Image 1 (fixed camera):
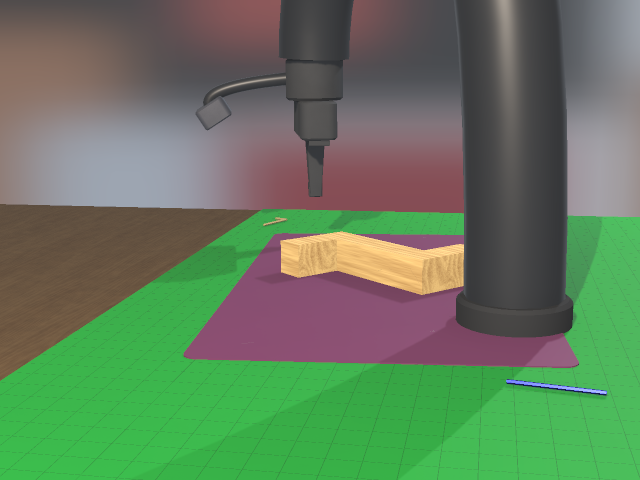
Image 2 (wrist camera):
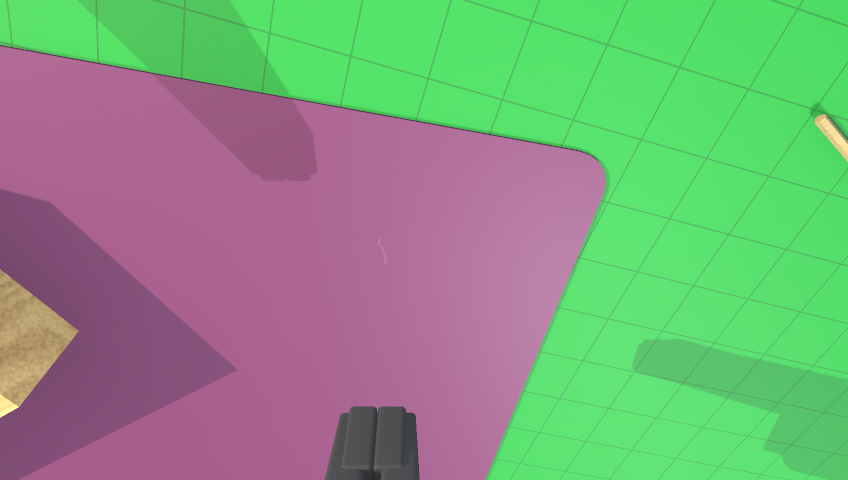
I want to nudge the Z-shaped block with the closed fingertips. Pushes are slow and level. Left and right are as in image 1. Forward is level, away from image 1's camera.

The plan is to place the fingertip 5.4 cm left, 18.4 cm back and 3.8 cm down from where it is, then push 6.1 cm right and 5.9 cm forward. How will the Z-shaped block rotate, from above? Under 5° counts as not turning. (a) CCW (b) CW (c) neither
b
